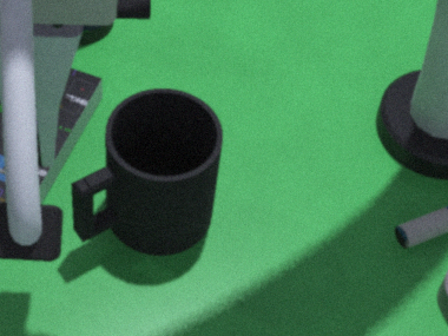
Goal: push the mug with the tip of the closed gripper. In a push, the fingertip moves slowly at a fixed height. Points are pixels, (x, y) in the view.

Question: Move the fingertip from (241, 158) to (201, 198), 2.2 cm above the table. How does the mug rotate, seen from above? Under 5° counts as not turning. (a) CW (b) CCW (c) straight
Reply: a
